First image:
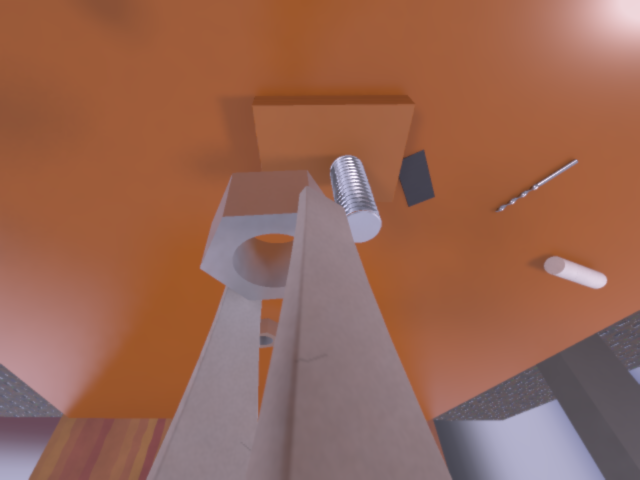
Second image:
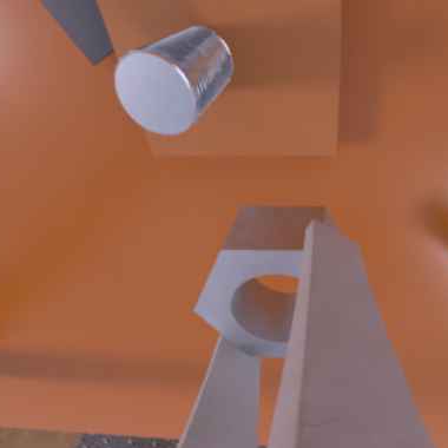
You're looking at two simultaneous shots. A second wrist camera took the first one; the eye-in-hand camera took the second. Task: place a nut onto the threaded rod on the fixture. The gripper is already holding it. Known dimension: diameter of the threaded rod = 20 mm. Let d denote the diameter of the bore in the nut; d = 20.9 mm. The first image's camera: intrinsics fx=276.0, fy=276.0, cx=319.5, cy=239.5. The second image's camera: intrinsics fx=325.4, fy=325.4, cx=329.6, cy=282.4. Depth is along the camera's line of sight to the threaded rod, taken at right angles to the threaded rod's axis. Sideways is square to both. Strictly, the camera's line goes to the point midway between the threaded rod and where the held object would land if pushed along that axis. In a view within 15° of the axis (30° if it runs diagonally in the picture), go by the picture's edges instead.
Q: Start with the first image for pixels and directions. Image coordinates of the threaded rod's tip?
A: (360, 228)
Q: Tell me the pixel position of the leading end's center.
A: (276, 218)
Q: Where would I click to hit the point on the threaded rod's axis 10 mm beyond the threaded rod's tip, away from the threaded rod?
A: (364, 243)
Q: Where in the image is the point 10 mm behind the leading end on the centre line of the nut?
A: (276, 243)
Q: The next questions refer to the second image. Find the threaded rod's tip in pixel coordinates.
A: (155, 96)
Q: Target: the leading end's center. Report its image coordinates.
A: (288, 263)
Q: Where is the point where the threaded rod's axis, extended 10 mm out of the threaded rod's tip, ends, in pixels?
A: (139, 108)
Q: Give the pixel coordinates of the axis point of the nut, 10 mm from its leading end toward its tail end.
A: (284, 289)
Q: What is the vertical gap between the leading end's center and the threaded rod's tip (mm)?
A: 28.9
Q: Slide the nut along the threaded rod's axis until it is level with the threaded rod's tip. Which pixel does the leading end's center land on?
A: (294, 205)
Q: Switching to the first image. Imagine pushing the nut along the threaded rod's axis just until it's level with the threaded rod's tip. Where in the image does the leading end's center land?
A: (281, 168)
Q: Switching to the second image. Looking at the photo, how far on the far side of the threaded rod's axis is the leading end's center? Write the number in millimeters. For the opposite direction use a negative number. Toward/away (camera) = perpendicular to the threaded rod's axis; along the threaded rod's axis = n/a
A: 7.4
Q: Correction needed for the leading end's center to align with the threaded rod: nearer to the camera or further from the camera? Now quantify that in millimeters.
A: 7.4 mm nearer
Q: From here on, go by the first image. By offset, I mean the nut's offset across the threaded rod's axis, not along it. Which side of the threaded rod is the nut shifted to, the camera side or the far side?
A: The camera side, 34.2 mm.
